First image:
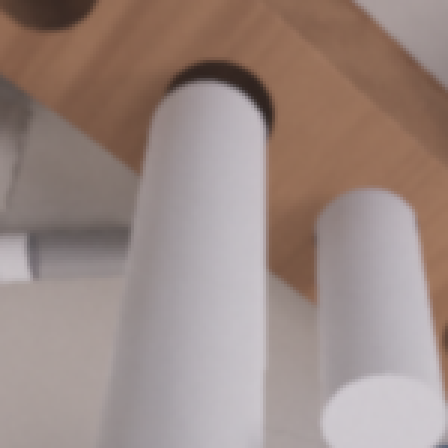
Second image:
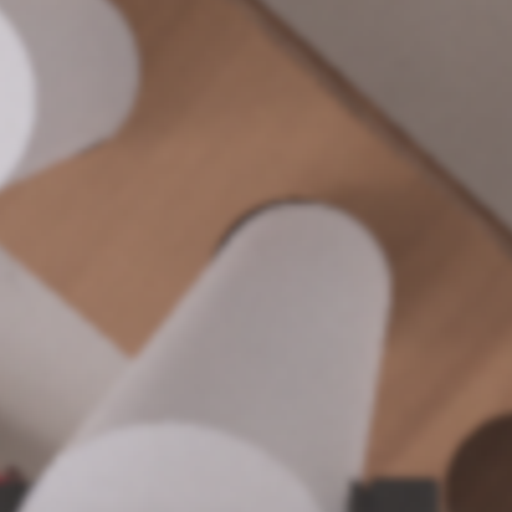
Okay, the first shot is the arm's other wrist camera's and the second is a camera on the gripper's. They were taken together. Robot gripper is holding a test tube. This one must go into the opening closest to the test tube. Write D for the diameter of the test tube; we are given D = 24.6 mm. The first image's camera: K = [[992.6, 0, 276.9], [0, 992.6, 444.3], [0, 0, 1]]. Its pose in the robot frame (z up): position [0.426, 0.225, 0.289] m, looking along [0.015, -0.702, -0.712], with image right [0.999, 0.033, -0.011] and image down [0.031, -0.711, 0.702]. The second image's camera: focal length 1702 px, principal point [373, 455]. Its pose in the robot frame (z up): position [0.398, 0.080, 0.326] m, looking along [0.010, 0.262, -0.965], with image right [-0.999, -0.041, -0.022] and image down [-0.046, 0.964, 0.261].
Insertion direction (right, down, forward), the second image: [0.02, -0.26, 0.97]
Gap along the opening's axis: 8 mm
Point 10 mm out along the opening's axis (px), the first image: [215, 137]
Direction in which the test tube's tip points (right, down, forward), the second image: [0.04, -0.27, 0.96]
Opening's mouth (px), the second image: [295, 285]
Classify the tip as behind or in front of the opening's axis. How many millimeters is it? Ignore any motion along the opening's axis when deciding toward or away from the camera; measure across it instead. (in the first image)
Behind, 1 mm
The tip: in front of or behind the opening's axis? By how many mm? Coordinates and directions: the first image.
Behind, 1 mm
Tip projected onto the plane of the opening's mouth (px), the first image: [210, 118]
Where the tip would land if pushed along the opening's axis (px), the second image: [306, 280]
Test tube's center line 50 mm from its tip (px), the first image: [196, 263]
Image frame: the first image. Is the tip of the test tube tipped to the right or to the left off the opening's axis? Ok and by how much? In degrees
Left, 1 deg
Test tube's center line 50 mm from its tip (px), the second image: [268, 367]
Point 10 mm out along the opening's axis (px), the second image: [290, 297]
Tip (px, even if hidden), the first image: [208, 134]
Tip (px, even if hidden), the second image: [303, 289]
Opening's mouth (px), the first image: [217, 115]
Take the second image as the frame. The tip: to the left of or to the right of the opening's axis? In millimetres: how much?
Right, 2 mm
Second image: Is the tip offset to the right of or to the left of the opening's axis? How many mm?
Right, 2 mm
